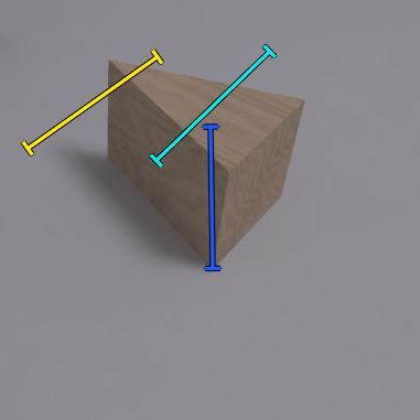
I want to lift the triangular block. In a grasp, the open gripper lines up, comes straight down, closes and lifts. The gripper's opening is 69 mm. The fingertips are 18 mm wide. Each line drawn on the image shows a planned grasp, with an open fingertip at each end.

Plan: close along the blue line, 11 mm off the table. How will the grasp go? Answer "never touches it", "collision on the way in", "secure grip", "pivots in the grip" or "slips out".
secure grip
